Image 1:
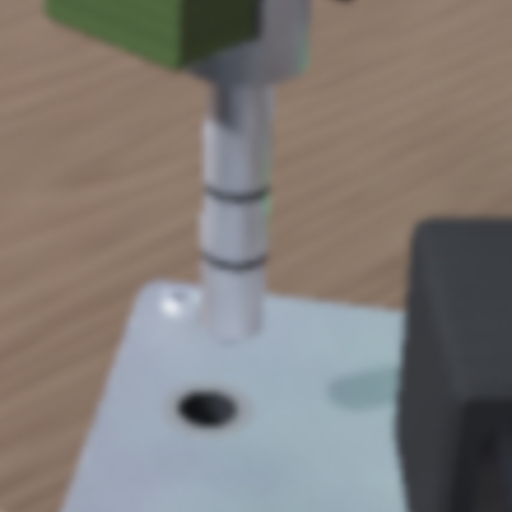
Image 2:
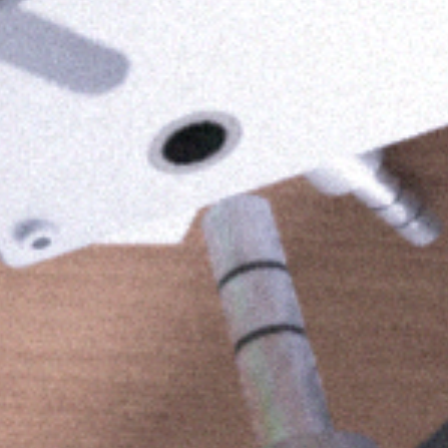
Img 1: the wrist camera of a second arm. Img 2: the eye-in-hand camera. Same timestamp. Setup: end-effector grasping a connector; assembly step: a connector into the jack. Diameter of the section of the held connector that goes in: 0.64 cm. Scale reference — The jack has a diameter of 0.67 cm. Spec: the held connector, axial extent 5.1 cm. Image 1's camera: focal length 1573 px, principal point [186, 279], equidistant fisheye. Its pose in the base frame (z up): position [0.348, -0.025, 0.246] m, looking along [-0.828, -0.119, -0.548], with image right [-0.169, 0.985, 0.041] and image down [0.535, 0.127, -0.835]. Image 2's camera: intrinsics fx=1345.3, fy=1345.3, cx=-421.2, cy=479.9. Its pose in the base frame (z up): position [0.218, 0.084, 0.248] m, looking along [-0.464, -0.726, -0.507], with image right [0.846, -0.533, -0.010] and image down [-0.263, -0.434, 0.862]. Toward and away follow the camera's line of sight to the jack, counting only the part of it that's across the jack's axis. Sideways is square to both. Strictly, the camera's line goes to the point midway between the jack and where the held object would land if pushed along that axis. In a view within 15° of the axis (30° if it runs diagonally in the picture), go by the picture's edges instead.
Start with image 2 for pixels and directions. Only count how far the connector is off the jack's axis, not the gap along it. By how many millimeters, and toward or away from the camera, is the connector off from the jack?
2.2 mm toward the camera.
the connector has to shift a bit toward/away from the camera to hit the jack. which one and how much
away, 2.2 mm
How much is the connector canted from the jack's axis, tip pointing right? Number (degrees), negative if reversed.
1
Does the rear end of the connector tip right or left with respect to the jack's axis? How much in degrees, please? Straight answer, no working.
left, 1°
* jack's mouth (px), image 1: [207, 409]
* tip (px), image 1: [231, 330]
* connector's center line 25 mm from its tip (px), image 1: [240, 108]
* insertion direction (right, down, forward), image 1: [-0.04, 0.84, 0.55]
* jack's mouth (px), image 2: [194, 143]
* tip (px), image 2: [233, 208]
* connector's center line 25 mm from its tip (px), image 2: [290, 418]
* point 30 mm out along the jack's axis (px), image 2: [262, 370]
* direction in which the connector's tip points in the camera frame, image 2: [0.02, -0.88, 0.47]
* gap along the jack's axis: 11.8 mm
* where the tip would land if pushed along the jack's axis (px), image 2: [207, 124]
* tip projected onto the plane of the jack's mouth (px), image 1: [225, 421]
